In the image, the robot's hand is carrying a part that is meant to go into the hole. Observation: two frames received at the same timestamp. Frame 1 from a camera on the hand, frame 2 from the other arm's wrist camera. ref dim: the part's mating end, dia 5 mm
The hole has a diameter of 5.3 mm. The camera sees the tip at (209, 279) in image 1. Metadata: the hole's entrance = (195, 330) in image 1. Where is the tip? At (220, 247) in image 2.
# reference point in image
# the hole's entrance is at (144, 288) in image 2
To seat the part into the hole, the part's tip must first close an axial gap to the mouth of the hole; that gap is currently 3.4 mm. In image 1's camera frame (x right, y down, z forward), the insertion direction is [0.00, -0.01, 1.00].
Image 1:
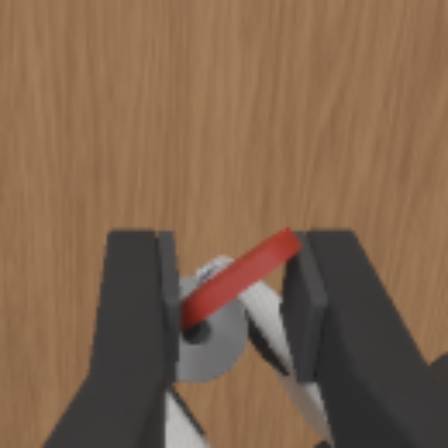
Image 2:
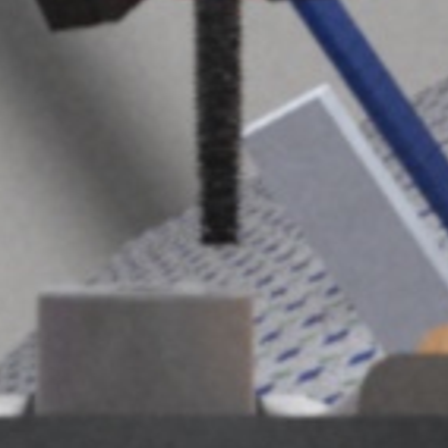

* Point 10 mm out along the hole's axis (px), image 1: (200, 333)
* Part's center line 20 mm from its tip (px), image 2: (218, 34)
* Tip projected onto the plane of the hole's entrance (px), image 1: (207, 279)
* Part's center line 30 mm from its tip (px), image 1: (233, 278)
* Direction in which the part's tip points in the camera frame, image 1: [0.00, -0.01, 1.00]
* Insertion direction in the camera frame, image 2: [0.00, 0.99, -0.14]
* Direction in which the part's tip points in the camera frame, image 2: [0.00, 0.99, -0.14]
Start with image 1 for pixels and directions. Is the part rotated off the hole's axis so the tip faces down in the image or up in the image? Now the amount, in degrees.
0°
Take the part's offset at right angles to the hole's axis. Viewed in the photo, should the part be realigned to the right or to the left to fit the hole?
Left
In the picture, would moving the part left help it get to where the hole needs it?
Yes
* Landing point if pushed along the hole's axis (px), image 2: (220, 285)
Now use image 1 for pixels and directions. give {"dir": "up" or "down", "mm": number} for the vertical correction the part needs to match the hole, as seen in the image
{"dir": "down", "mm": 9}
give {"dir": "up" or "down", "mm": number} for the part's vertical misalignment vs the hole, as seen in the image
{"dir": "up", "mm": 9}
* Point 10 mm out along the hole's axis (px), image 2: (144, 172)
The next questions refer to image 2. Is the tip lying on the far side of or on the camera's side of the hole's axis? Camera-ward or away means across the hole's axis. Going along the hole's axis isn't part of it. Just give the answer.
Far side
